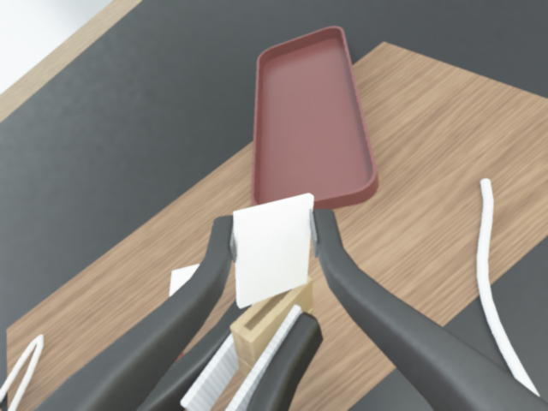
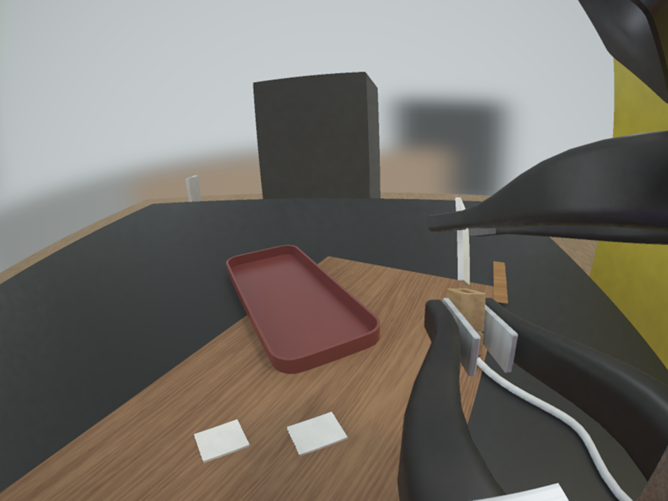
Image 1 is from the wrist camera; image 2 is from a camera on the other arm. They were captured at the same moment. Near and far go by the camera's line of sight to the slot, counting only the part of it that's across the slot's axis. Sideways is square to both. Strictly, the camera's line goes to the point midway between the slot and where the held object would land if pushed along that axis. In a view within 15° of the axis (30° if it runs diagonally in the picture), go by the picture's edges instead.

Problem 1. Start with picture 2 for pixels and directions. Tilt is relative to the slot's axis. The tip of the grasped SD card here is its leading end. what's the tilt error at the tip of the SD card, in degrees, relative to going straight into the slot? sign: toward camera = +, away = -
+8°

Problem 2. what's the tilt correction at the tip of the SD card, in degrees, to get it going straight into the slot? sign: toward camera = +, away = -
-8°
